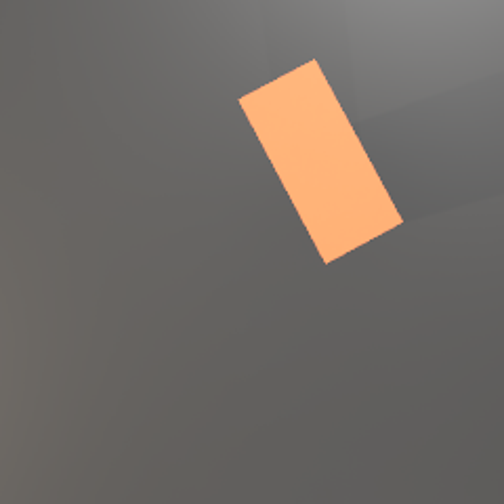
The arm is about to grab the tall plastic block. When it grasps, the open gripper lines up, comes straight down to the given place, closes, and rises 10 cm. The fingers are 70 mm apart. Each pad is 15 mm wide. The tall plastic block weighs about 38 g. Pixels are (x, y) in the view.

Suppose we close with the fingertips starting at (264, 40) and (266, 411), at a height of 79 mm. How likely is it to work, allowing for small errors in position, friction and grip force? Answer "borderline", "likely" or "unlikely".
borderline
